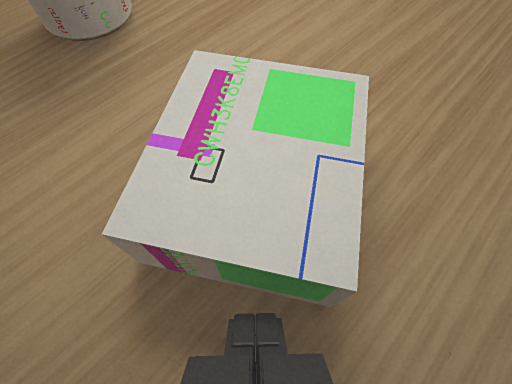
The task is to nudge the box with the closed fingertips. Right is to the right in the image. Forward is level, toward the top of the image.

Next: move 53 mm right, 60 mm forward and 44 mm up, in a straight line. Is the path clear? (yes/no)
no

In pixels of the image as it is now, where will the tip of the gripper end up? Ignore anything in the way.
[387, 162]

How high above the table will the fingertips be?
56 mm

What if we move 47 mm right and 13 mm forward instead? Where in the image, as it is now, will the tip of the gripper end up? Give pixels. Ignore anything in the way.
[359, 303]

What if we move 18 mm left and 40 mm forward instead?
[219, 247]

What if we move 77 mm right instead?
[433, 335]
